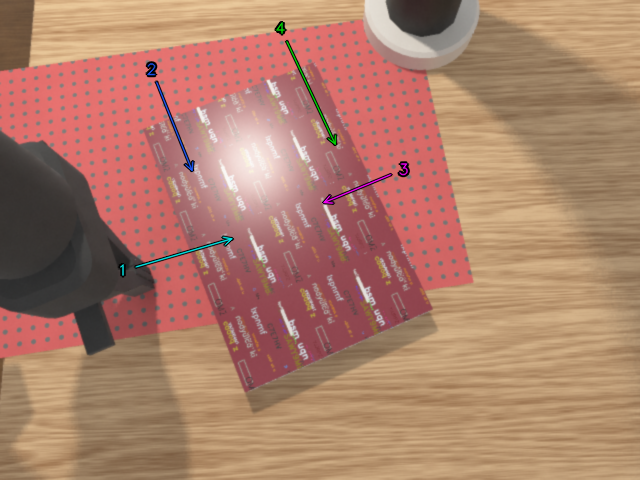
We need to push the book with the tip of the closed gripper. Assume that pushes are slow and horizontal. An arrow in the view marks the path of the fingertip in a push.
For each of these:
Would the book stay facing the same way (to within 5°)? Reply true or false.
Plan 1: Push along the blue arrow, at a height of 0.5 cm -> false
